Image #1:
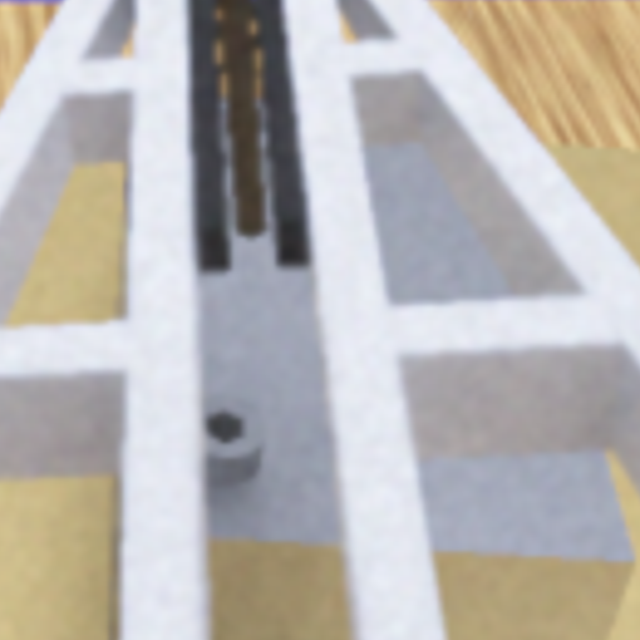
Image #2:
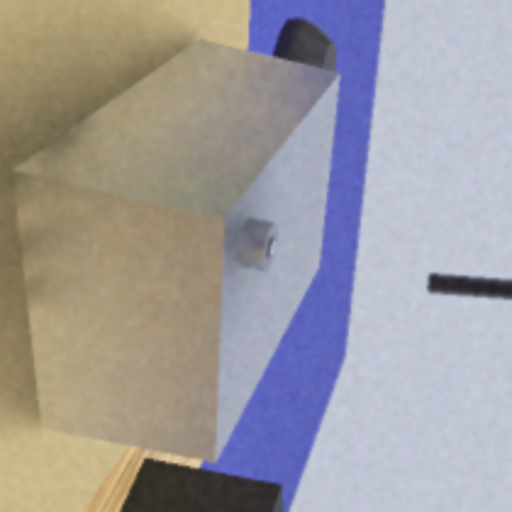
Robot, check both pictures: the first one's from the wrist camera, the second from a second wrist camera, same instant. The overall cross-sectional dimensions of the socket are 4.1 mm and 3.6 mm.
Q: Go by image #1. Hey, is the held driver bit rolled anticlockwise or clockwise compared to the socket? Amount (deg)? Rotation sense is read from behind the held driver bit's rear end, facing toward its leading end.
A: Can't tell exactly from this view: probably between 28 degrees clockwise and 17 degrees anticlockwise. I'd look again from closer, or from another side.
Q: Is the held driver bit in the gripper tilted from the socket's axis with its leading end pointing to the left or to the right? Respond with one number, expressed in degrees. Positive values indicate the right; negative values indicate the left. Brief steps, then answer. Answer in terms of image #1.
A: Leading end at [251, 228]
20 mm back along its center line: [237, 39]
If it were straight, that would be at [276, 41]
The difference has a component of 38.6 px to the left
At about 12.42 px/mm, that's 38.6 / 12.42 = 3.1 mm
Its rear end leans asin(3.1 / 20) = 9° that way, so its leading end points to the right
Answer: 9
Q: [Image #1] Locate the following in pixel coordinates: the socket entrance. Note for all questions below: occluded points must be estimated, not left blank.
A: [224, 425]
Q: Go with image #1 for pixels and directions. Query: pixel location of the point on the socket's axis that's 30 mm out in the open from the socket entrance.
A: [256, 183]
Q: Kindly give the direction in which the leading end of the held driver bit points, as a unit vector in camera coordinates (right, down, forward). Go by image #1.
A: [0.10, 0.84, 0.54]
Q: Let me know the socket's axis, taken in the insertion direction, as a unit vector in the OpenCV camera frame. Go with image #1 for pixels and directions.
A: [-0.05, 0.83, 0.56]
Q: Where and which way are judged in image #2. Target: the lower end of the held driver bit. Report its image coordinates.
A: [428, 283]
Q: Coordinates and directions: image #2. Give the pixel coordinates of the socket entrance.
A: [270, 247]
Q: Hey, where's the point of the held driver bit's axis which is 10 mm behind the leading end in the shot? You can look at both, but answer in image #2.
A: [491, 288]
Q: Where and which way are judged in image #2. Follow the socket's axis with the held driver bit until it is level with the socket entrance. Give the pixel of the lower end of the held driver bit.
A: [270, 247]
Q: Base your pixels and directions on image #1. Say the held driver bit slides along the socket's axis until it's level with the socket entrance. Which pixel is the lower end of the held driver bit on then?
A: [224, 425]
